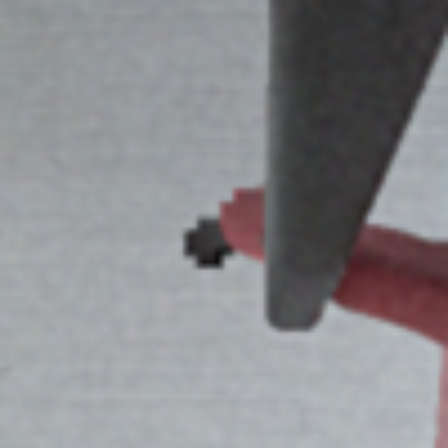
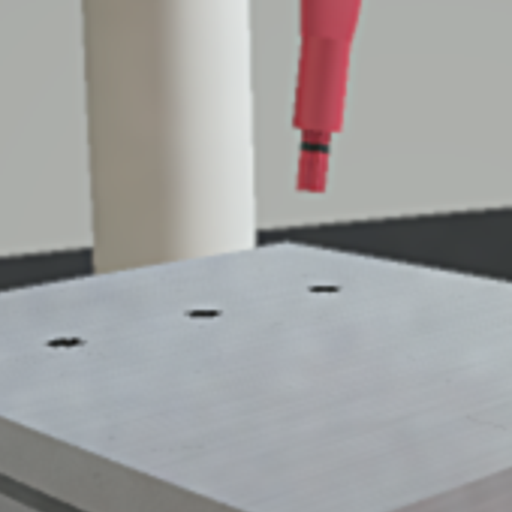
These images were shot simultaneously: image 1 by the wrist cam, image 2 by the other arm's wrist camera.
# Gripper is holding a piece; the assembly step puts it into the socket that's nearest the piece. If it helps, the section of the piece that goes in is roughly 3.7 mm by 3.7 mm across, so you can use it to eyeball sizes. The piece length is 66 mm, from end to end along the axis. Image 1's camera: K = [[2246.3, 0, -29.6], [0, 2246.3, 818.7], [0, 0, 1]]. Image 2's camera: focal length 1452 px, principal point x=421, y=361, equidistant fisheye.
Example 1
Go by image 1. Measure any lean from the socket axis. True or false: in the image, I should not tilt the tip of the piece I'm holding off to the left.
True

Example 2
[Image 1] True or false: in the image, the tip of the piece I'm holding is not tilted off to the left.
False

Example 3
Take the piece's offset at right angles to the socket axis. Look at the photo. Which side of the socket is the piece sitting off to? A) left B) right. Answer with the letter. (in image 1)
B

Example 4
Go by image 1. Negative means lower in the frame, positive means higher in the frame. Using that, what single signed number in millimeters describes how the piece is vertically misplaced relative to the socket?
+3.6 mm
